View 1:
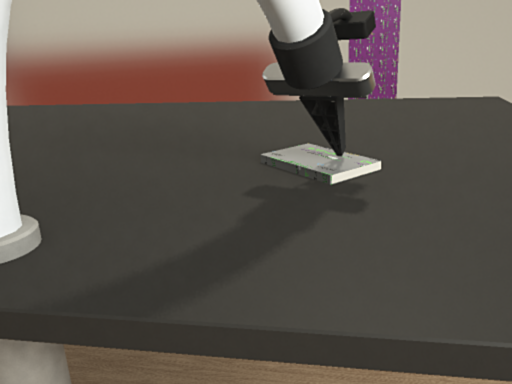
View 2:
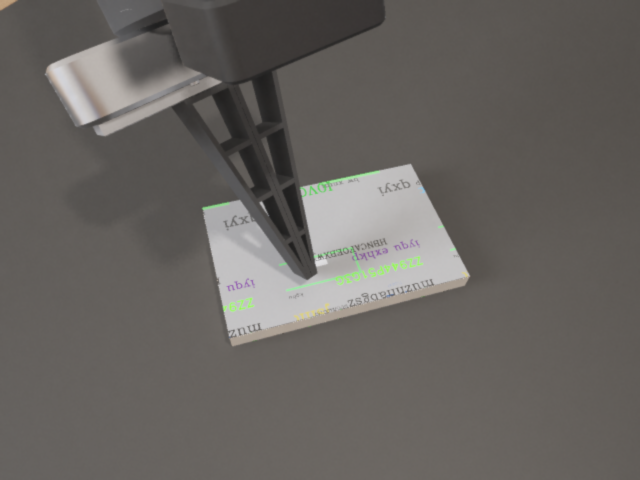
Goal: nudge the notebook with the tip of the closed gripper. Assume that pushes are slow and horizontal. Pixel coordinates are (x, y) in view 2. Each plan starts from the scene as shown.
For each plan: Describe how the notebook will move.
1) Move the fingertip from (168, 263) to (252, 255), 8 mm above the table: It slides along with almost no turn.
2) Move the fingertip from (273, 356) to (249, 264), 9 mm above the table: It slides, and turns clockwise by about 30° (seen from above).
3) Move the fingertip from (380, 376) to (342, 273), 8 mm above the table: It slides along with almost no turn.
